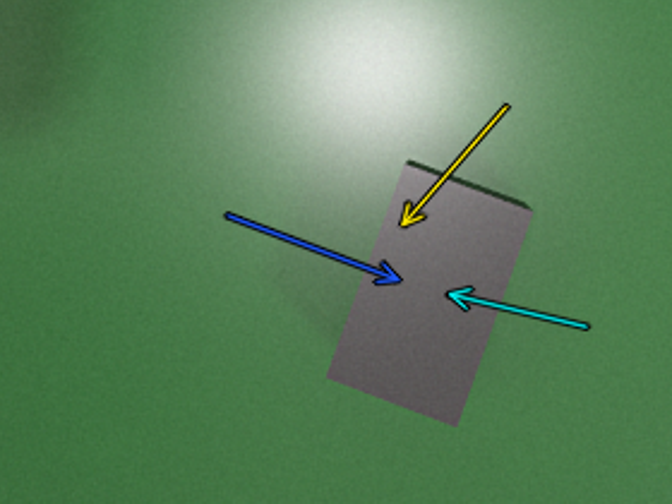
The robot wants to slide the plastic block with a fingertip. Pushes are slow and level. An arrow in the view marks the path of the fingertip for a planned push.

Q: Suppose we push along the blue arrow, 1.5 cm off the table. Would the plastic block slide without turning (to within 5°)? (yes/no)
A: yes
